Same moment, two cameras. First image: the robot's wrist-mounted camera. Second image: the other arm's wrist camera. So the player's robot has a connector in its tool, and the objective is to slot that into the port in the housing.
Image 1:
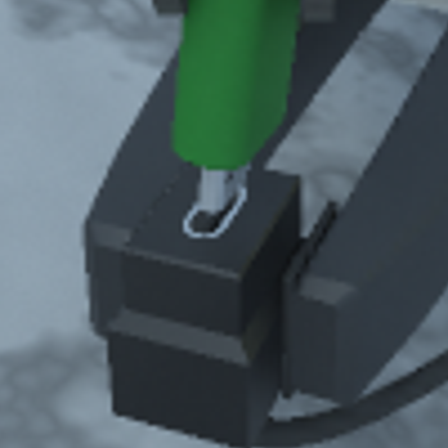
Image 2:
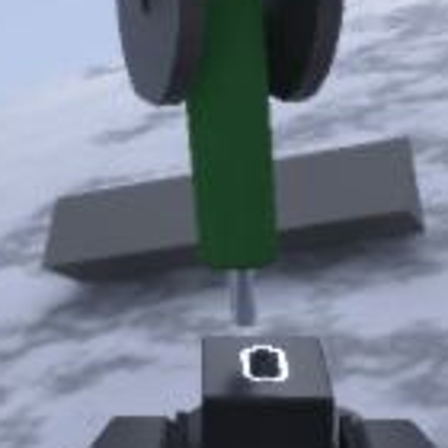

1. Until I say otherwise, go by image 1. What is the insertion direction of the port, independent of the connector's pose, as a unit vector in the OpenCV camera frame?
[-0.01, 0.84, 0.54]

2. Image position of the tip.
(222, 192)

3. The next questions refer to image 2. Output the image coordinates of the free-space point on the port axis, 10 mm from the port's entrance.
(267, 270)

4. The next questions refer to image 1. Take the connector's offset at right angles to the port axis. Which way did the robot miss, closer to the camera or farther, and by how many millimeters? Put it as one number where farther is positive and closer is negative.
-3 mm

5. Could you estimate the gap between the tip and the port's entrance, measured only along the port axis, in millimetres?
5 mm

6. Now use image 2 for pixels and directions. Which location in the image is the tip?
(244, 312)

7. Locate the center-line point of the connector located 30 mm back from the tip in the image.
(221, 12)

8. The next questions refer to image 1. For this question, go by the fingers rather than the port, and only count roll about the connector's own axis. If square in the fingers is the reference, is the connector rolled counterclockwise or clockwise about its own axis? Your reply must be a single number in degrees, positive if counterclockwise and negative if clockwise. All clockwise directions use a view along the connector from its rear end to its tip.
-19

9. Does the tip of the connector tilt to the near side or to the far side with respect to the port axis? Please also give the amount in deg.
near side, 1°

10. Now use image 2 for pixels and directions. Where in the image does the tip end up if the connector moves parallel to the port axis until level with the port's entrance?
(243, 354)

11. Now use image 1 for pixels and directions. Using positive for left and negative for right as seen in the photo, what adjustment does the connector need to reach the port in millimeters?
+1 mm

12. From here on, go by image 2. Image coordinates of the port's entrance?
(264, 364)

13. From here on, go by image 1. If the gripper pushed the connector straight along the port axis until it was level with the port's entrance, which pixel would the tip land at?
(223, 229)

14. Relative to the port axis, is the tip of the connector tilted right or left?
left

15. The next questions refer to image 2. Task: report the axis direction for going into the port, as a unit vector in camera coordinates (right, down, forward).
[-0.02, 0.93, 0.38]

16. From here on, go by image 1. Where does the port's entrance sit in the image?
(215, 209)

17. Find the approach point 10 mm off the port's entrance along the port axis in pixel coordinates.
(213, 128)

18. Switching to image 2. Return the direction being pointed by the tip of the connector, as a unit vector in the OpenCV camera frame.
[0.07, 0.90, 0.43]
